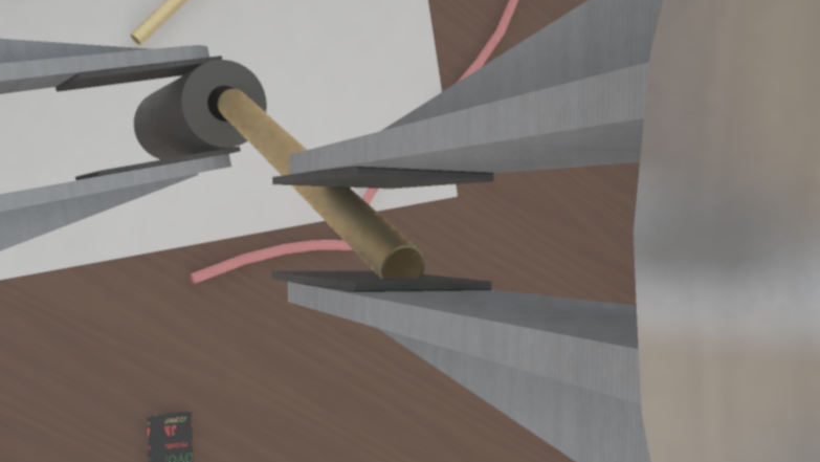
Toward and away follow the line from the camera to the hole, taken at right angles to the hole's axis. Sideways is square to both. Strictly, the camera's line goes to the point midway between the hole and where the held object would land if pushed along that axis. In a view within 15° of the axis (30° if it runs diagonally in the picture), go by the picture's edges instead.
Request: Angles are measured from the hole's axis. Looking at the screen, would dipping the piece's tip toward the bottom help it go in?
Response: Yes

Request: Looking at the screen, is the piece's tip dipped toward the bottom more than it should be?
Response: No

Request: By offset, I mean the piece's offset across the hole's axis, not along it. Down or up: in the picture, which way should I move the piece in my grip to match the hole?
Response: up

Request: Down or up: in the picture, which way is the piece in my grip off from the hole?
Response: down

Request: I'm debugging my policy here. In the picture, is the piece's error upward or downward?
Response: Downward

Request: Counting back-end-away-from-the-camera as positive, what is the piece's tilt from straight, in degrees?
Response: -9 degrees

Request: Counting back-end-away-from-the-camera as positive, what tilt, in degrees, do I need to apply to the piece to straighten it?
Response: 9 degrees

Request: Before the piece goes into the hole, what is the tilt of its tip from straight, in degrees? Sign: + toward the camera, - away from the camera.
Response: -9°

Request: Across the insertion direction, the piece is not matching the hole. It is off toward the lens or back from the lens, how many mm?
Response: Back from the lens, 1.3 mm.

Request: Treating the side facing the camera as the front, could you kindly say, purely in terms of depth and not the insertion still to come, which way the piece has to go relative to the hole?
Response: Toward the front
